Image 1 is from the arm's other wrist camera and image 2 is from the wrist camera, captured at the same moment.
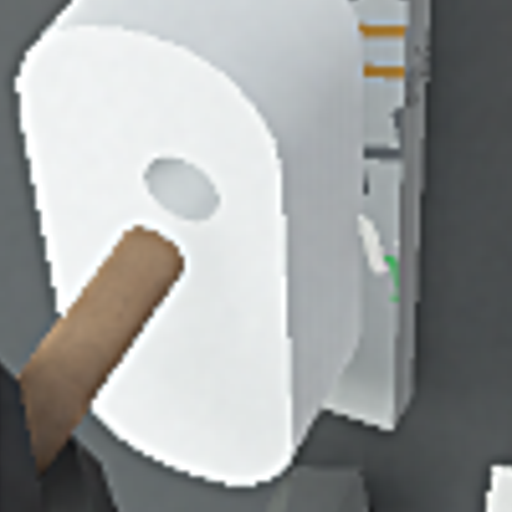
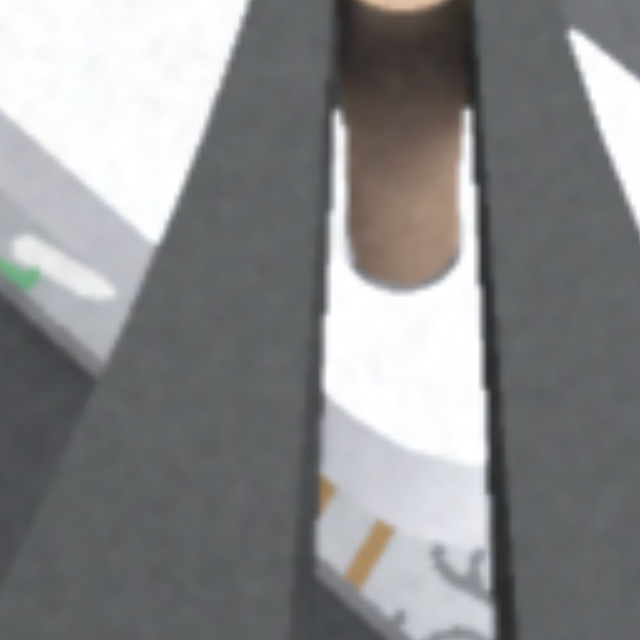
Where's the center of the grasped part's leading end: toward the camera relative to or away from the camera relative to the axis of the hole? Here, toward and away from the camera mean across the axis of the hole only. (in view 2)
Toward
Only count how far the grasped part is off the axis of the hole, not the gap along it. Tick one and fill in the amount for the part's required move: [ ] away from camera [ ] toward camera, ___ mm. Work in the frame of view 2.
Away from camera, 4.2 mm
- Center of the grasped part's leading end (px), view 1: (152, 253)
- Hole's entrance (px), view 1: (181, 189)
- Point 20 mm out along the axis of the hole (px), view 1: (76, 334)
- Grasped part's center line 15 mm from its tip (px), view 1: (68, 371)
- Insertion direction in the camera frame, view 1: [0.53, -0.70, 0.47]
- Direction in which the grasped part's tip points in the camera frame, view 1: [0.53, -0.70, 0.47]
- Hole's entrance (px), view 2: (402, 233)
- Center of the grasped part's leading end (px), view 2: (403, 230)
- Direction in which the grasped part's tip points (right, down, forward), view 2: [-0.01, 0.47, 0.88]
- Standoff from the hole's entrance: 11.1 mm
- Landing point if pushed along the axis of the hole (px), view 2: (403, 300)
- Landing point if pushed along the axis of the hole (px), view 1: (209, 174)
